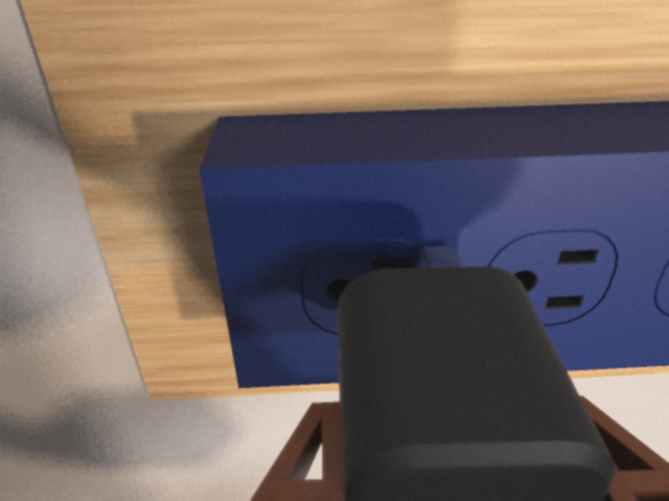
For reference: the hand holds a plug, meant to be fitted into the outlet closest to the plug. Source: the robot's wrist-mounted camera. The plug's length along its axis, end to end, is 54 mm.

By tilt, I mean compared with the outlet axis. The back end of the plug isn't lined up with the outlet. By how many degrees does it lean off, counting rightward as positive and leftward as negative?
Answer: -2°
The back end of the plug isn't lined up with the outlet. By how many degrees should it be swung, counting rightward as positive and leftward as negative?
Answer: +2°
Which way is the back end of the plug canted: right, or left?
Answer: It's canted left.
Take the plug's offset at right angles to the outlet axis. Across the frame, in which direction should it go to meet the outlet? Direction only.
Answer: left
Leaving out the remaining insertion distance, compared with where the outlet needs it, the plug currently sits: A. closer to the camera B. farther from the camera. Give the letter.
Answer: A
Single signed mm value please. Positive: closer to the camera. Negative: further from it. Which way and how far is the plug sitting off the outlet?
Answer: 3.2
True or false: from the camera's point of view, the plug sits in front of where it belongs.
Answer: True
